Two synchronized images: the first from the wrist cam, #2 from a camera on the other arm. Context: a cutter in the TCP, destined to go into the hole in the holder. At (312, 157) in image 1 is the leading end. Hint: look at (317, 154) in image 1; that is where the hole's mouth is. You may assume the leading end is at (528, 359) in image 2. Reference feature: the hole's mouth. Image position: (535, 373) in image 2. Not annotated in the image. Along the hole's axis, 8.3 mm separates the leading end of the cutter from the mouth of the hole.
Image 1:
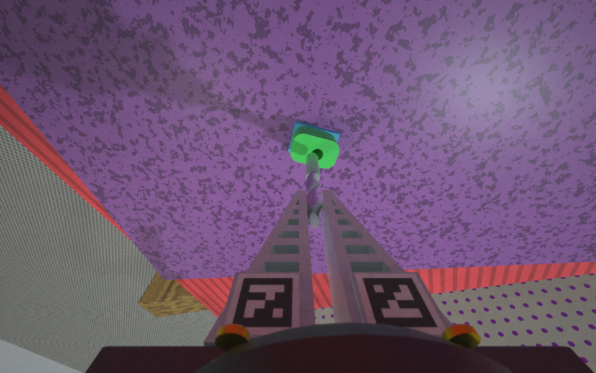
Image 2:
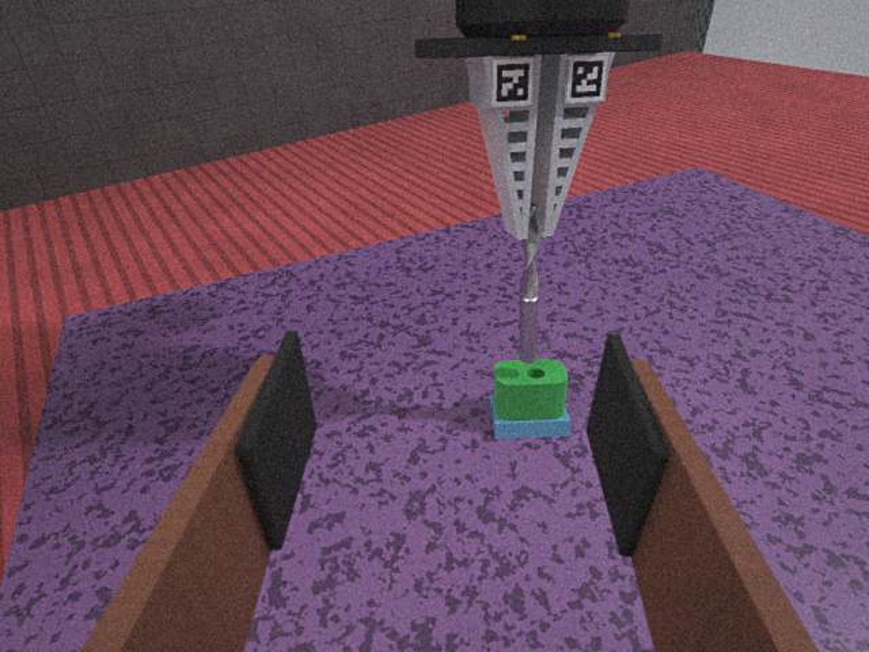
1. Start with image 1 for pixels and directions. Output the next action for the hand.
Shift the cutter 4.0 mm right and 1.3 mm farther from the camera. Then slide it straight in.
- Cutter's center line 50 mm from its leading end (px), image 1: (313, 190)
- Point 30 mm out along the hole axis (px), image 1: (319, 170)
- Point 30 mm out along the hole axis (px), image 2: (538, 319)
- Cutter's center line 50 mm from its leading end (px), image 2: (529, 264)
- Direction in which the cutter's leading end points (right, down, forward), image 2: [0.07, 0.88, 0.47]
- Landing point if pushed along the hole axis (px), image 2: (527, 374)
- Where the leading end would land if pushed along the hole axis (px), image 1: (311, 153)

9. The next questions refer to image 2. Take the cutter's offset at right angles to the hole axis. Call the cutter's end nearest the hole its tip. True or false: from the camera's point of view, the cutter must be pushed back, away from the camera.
True
